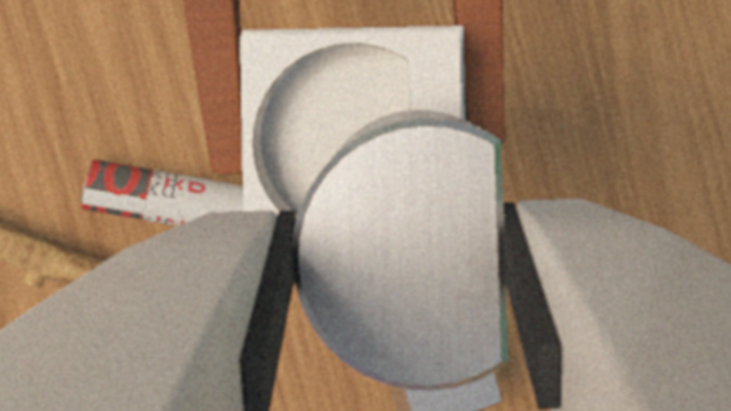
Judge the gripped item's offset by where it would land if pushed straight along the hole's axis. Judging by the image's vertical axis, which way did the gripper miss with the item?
Down
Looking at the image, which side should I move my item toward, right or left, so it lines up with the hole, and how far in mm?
Left, 10.6 mm
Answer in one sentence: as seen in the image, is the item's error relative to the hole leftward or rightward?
Its error is rightward.
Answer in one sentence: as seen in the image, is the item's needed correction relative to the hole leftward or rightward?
Its needed correction is leftward.
